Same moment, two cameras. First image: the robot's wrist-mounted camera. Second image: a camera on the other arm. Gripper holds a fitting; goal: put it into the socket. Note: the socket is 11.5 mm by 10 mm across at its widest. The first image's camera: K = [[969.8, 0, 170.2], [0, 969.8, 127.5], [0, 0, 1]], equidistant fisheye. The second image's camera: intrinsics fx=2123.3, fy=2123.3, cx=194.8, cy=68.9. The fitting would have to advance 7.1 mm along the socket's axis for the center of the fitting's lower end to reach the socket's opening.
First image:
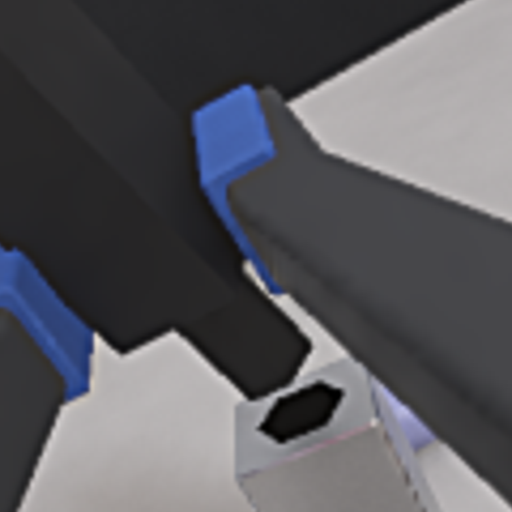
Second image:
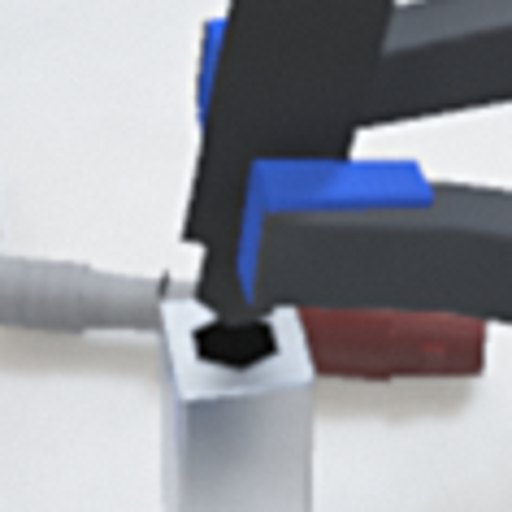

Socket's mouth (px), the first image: (301,411)
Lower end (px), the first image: (276,364)
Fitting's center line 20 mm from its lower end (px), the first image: (161,250)
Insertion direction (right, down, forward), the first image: [0.46, 0.86, 0.22]
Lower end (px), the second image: (235,292)
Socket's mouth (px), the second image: (235,341)
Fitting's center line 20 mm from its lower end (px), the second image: (264,173)
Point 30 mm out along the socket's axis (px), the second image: (236,127)
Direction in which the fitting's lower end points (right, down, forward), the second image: [-0.15, 0.72, 0.68]
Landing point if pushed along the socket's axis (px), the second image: (235,340)
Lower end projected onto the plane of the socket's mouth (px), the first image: (302,411)

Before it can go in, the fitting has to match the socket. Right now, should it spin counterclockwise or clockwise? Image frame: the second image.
counterclockwise

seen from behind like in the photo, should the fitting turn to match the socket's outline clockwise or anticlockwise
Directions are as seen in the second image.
anticlockwise

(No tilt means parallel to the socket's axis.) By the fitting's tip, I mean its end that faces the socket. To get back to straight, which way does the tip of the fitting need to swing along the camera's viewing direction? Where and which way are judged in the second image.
Toward the camera

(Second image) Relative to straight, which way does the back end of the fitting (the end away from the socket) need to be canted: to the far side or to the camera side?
Far side

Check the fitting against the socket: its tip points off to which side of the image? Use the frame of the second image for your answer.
Left

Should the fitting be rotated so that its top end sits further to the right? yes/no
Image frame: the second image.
no

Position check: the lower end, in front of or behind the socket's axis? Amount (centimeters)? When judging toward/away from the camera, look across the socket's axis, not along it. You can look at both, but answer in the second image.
Behind, 0.01 cm
